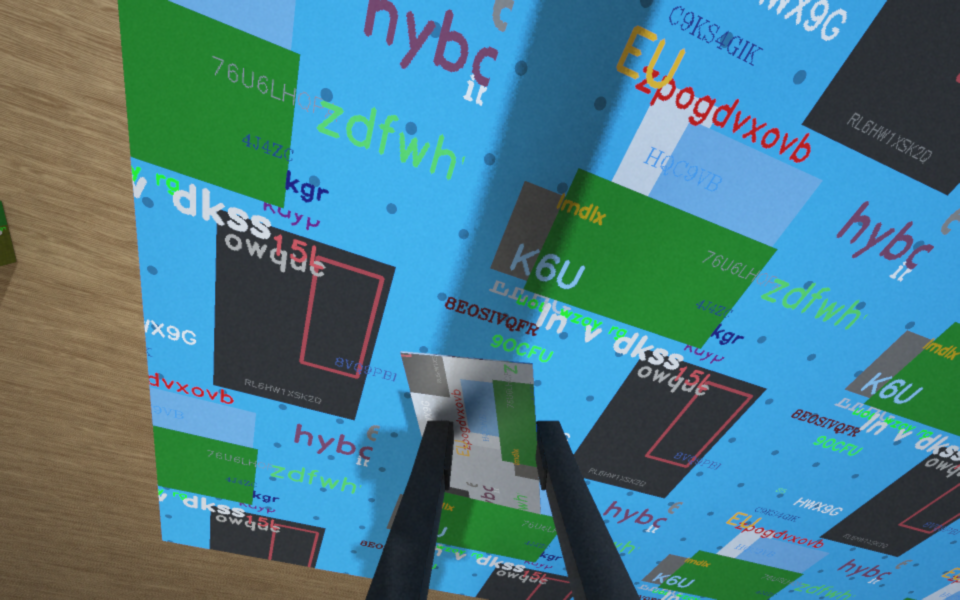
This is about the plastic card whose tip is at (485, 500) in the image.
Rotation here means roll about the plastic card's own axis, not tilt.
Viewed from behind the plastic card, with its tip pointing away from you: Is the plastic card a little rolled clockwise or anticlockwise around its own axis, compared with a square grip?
clockwise
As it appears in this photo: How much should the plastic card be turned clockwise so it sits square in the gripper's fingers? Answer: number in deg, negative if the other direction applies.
-17
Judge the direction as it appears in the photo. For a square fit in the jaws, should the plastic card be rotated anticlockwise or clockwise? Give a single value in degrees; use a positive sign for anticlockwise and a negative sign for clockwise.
17
